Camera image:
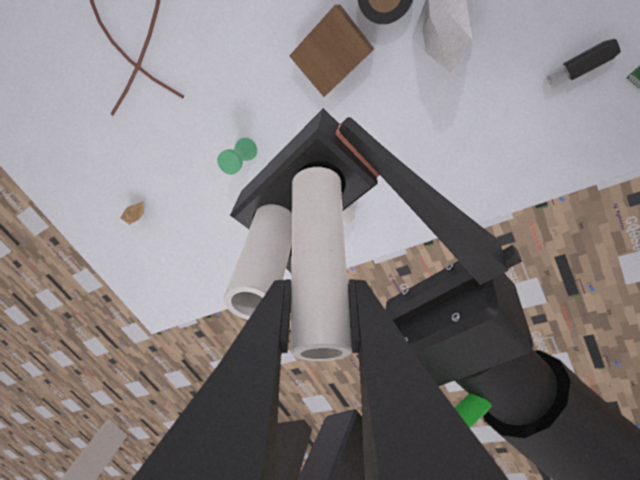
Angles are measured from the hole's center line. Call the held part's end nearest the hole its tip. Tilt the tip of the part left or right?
Right
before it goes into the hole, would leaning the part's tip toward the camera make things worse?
yes
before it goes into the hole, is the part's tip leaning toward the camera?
yes
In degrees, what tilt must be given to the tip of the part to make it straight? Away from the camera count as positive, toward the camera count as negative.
+17.8°
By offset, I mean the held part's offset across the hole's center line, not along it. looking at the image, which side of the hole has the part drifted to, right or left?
left
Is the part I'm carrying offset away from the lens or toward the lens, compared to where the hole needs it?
It's offset toward the lens.
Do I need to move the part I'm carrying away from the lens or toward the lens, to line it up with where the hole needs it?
I need to move it away from the lens.
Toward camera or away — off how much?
2.0 mm toward the camera.
